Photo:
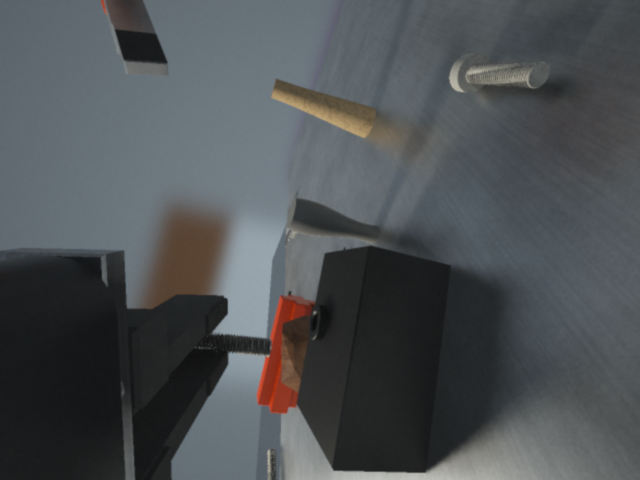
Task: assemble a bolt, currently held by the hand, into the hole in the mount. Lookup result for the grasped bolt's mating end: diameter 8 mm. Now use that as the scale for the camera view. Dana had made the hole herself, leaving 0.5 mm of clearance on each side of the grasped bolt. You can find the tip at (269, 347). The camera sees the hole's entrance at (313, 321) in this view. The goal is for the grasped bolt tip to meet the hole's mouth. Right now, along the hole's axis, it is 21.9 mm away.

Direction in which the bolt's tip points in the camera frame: [0.93, 0.21, 0.29]
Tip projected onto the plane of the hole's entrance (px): (316, 353)

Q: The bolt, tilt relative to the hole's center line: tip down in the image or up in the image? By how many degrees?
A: Up, 1°

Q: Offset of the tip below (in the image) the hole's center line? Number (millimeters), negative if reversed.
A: 14.3

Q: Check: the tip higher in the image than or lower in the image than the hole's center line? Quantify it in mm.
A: Lower, 14.3 mm
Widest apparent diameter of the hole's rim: 18 px
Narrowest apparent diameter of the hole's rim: 6 px

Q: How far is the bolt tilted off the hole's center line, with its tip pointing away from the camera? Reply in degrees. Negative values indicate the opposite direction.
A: 2

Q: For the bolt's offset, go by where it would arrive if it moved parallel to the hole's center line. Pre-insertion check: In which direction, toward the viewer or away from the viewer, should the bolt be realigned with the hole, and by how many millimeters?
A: Away from the viewer, 10.5 mm

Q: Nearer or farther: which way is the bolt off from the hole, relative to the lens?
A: Nearer
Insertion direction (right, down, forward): [0.94, 0.22, 0.26]
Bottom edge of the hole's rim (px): (312, 330)
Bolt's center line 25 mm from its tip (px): (209, 341)
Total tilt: 2°
